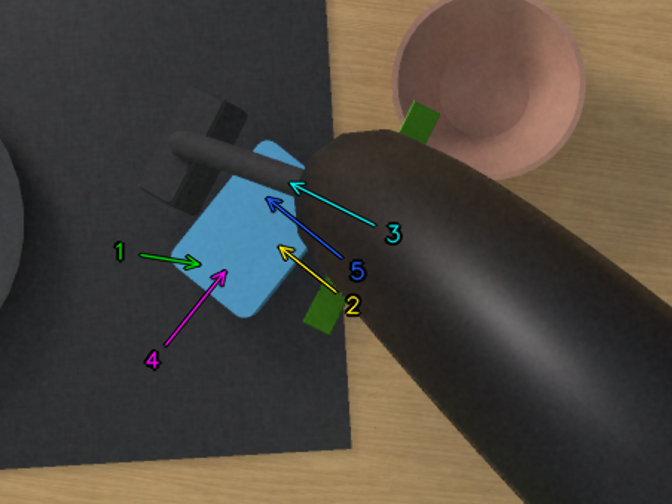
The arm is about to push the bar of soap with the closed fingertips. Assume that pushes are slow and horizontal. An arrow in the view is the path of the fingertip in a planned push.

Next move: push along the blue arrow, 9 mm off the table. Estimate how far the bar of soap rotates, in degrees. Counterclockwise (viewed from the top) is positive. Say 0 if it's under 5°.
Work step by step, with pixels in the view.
The push goes from [341, 257] to [268, 198].
In the view, it goes mostly left.
The center of mass is at [258, 229].
The push's line passes above the center of mass.
Pushing left, above the center of mass, turns it counterclockwise.
Answer: 34
